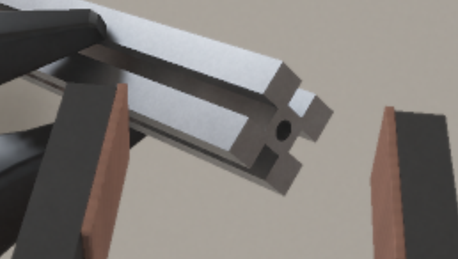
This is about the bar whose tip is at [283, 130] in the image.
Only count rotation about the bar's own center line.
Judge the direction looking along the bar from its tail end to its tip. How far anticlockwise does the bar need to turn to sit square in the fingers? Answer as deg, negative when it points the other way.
15

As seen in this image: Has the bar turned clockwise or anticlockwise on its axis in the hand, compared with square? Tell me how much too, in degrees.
anticlockwise, 15°

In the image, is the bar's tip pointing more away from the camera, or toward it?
toward

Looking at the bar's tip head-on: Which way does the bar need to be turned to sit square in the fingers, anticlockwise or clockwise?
clockwise
